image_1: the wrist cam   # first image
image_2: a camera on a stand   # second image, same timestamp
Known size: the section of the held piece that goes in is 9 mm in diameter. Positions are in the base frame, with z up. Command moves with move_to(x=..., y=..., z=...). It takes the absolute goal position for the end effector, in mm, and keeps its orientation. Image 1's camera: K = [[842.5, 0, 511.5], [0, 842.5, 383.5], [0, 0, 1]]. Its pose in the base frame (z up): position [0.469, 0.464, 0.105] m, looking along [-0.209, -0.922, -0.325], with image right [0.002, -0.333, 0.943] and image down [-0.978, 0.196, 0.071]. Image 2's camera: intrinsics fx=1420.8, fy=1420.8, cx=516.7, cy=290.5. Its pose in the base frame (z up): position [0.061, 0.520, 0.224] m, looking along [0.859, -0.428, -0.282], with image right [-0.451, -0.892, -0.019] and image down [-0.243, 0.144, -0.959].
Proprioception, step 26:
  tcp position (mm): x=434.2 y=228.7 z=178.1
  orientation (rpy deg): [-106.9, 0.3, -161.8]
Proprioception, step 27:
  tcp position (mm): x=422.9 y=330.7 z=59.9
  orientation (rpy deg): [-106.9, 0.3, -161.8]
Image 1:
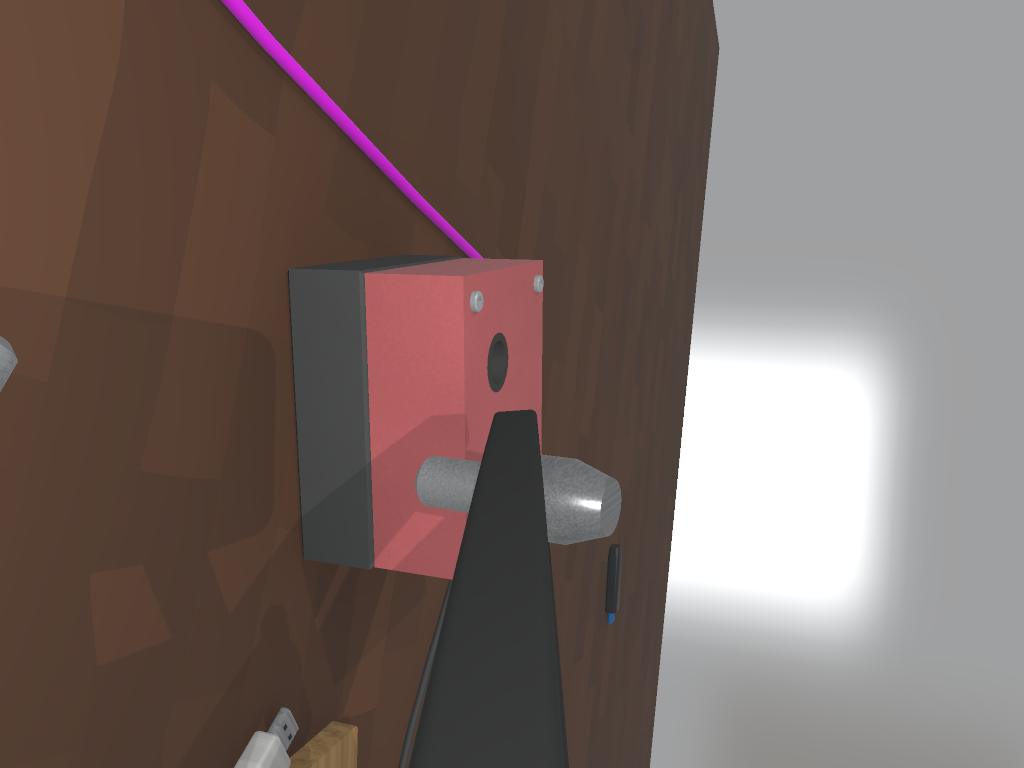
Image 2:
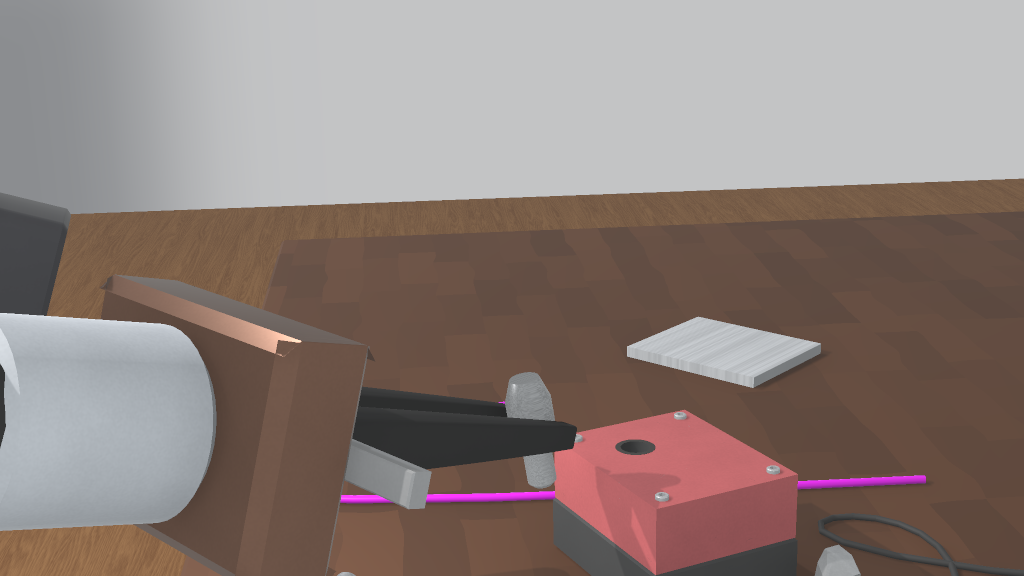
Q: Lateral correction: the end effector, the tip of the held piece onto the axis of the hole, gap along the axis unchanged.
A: move_to(x=436.9, y=288.8, z=59.9)
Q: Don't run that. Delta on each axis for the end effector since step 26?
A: x=-11.3 y=102.0 z=-118.2
